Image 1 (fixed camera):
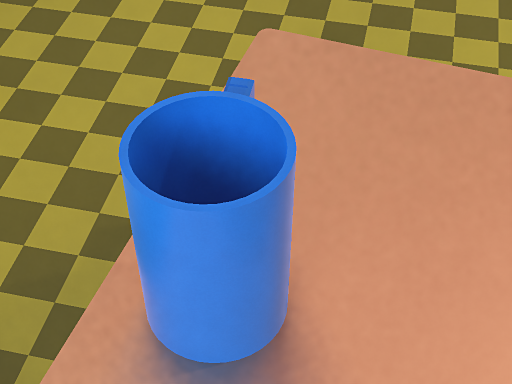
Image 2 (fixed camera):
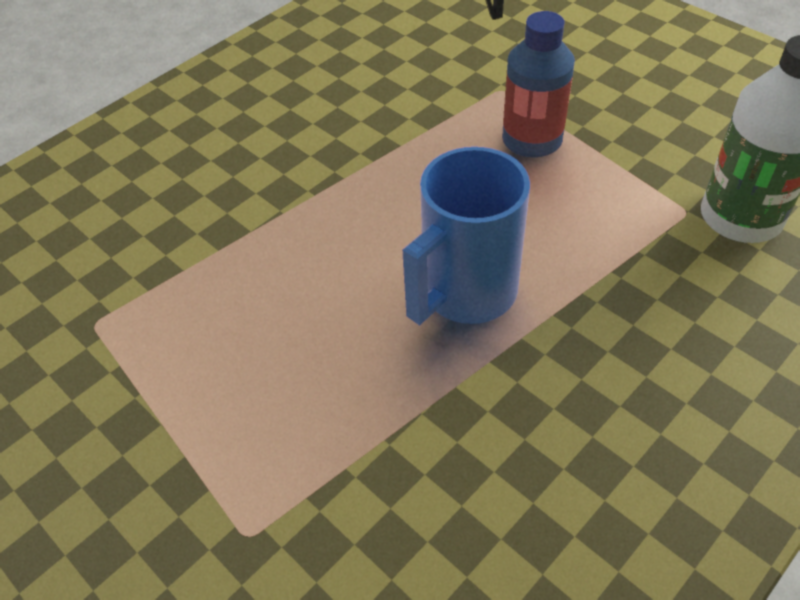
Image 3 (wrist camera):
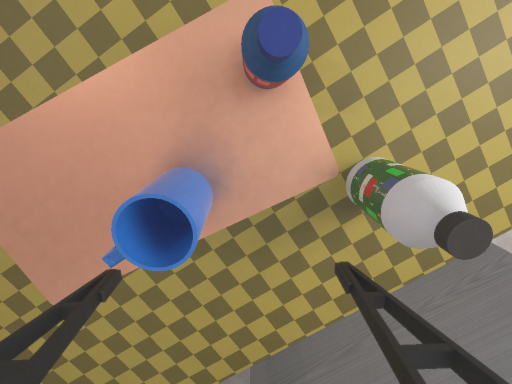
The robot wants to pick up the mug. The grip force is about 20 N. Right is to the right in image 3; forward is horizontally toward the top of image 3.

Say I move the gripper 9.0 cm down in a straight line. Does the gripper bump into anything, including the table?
No
